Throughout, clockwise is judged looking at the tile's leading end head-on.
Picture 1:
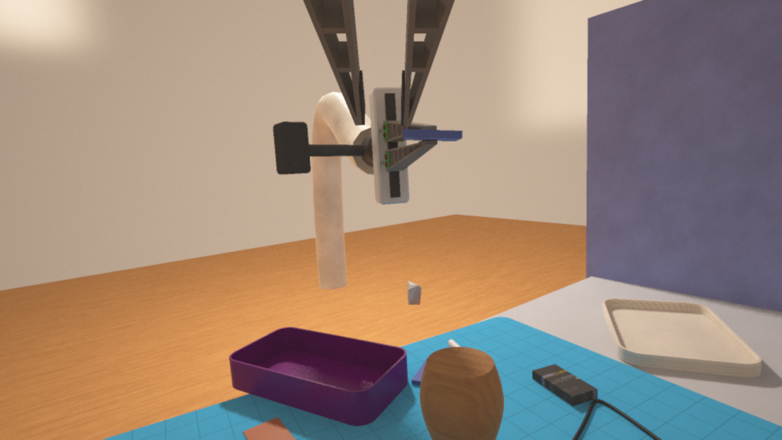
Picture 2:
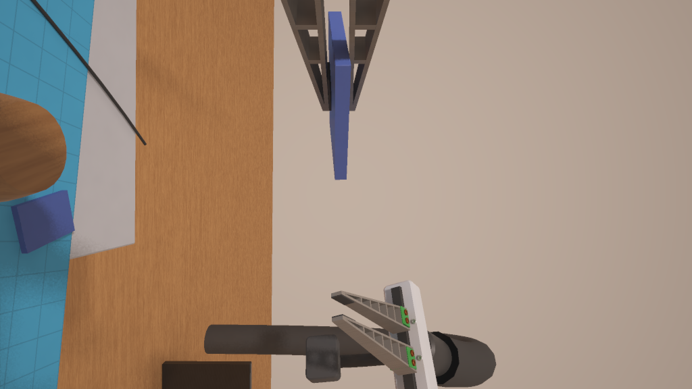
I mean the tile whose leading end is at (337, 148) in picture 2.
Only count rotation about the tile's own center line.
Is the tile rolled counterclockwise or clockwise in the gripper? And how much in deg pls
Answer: Clockwise, 5°
